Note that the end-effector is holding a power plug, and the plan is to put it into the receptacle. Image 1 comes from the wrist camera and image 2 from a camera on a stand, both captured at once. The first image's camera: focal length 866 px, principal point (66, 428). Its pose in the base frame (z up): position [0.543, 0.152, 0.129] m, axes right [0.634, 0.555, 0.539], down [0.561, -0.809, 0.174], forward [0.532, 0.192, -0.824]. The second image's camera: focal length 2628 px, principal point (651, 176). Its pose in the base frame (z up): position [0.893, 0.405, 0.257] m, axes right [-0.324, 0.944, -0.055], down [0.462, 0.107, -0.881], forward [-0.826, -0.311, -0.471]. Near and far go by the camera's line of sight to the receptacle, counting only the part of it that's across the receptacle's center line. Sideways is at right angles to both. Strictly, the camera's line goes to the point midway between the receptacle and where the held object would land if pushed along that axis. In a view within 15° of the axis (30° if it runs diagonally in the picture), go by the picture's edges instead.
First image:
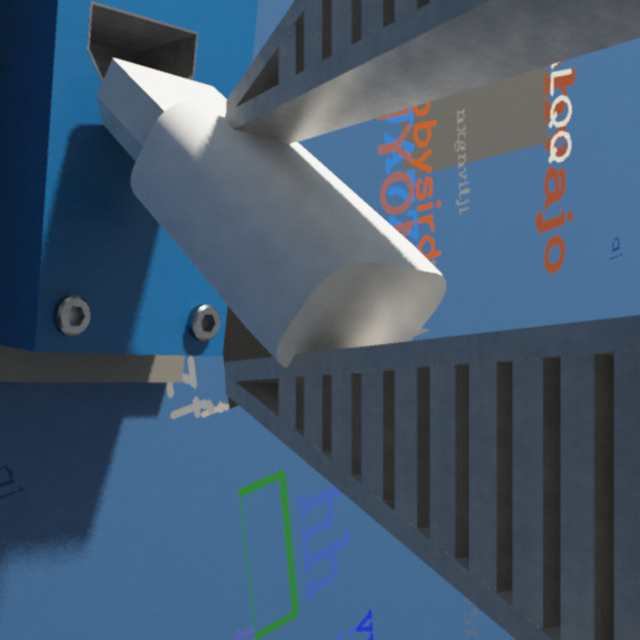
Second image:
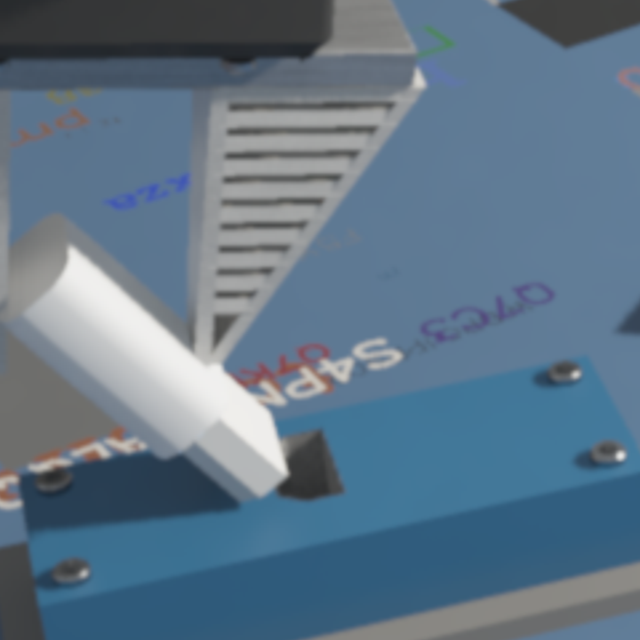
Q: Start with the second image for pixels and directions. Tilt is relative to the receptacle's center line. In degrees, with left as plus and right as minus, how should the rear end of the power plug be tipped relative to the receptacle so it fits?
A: -34°
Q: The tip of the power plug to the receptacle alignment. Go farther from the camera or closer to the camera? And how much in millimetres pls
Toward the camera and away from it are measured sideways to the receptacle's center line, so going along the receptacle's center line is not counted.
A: 0.6 mm farther
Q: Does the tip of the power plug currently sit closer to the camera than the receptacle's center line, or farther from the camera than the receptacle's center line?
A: Closer
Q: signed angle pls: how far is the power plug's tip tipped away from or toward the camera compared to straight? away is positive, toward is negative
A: +3°
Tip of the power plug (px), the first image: (150, 102)
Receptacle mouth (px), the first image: (143, 55)
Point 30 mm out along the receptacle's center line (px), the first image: (299, 8)
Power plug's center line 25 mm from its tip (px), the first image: (239, 194)
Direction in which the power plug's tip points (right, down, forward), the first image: [-0.40, -0.70, 0.60]
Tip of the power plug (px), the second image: (257, 462)
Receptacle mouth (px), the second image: (302, 467)
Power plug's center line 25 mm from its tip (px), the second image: (150, 369)
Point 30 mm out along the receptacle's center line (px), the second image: (279, 306)
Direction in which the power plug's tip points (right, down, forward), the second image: [0.58, 0.63, 0.52]
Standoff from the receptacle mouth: 2.6 mm
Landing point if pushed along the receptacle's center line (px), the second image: (259, 476)
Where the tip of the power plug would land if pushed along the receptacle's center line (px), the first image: (139, 104)
